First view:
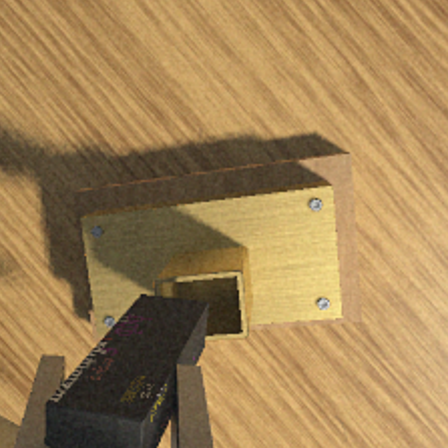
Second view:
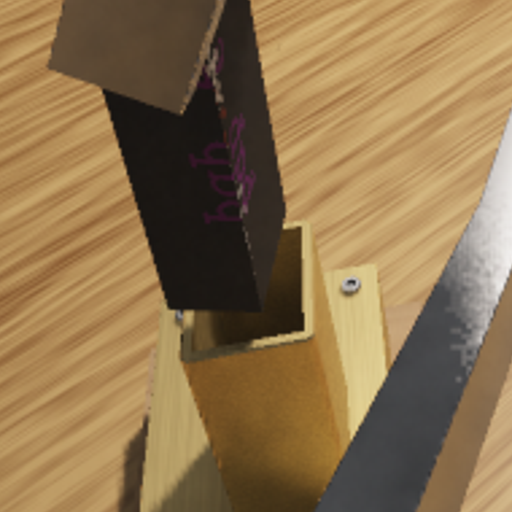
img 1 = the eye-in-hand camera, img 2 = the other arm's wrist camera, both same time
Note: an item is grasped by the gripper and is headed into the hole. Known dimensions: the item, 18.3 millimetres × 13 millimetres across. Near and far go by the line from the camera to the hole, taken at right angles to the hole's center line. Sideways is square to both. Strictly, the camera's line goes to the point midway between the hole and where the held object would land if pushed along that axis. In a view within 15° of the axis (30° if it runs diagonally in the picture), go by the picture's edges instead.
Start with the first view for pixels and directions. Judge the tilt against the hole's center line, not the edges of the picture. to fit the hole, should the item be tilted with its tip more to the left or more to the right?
left
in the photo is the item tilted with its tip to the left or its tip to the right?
right
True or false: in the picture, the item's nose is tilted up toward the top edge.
True
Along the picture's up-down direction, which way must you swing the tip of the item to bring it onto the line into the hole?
Downward
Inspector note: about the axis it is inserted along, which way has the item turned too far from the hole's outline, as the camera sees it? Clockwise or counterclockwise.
clockwise
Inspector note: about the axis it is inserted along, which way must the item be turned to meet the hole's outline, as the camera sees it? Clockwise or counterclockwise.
counterclockwise
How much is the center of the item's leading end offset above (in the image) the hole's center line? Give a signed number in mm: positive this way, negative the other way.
-0.7
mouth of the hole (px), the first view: (200, 308)
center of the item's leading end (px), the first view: (173, 320)
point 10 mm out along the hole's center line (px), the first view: (197, 316)
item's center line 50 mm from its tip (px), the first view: (128, 389)
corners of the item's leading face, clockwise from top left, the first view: (141, 293), (209, 301), (204, 347), (138, 338)
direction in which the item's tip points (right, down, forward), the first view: [0.33, -0.29, 0.90]
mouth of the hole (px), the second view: (249, 285)
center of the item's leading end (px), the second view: (230, 260)
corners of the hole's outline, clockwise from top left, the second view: (198, 242), (301, 225), (304, 331), (190, 351)
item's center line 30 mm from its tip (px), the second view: (197, 117)
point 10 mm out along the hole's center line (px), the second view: (237, 242)
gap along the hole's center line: 13.1 mm
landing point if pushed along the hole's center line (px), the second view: (246, 317)
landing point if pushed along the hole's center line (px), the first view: (178, 309)
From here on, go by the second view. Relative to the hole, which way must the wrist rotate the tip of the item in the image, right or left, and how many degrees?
Right, 2 degrees
